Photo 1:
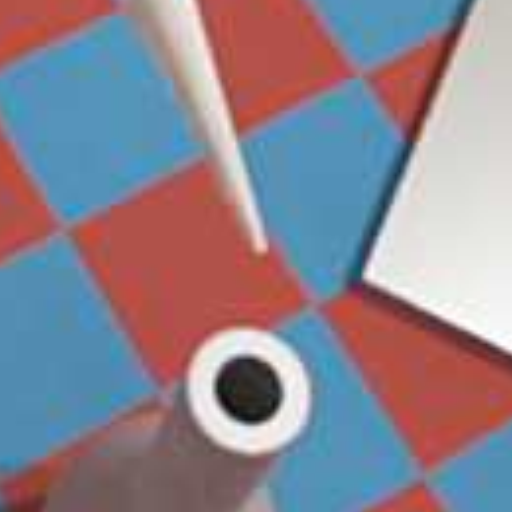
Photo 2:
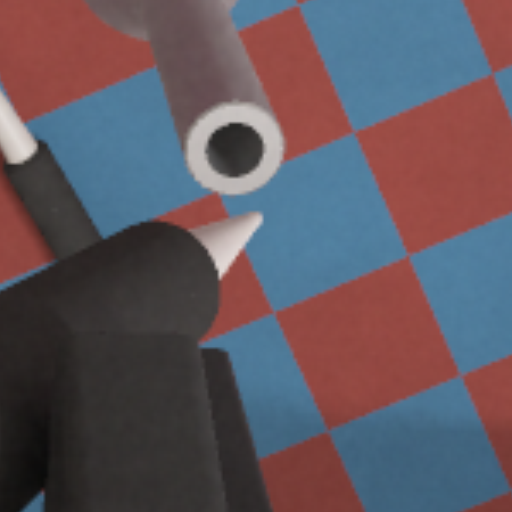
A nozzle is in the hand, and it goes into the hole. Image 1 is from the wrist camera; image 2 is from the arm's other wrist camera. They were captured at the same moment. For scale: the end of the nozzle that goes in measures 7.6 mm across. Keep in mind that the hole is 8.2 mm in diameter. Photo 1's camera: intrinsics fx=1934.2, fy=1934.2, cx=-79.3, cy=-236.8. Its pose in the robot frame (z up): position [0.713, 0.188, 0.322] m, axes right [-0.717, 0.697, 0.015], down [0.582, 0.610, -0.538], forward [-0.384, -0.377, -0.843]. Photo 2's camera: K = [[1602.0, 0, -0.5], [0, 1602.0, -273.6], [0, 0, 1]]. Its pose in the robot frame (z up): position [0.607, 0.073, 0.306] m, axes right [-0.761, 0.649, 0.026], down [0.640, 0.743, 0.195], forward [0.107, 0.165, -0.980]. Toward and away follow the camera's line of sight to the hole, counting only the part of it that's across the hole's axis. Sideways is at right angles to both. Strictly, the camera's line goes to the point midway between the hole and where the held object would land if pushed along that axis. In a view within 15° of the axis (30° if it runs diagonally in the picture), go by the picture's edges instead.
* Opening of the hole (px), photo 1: [248, 389]
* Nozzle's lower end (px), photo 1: [258, 246]
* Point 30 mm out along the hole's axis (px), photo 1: [296, 310]
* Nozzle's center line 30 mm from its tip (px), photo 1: [179, 48]
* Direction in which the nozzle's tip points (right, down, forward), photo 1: [0.34, 0.75, 0.56]
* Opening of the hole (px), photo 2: [234, 150]
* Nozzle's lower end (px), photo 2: [255, 217]
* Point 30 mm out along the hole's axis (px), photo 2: [277, 263]
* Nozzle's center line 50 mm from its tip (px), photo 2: [167, 280]
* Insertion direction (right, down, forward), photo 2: [-0.03, -0.20, 0.98]
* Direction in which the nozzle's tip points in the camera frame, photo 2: [0.31, 0.17, 0.94]
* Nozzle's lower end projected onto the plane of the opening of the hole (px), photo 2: [215, 107]
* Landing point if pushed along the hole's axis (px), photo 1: [215, 334]
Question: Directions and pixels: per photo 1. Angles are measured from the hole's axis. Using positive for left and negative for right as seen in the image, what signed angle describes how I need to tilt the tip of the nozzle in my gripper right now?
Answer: 28.4°
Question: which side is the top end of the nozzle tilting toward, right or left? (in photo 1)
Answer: left
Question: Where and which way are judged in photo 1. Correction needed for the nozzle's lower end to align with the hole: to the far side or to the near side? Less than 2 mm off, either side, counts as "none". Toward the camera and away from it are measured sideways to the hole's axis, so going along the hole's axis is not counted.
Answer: Near side
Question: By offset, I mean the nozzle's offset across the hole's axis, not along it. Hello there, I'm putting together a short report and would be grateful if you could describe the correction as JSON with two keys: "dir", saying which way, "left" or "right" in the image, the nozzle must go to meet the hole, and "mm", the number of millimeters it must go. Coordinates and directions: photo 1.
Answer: {"dir": "right", "mm": 6}
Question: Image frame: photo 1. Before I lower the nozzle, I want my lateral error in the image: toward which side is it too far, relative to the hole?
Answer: The left.
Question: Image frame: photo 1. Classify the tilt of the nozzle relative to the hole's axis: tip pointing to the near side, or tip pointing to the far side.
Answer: Near side
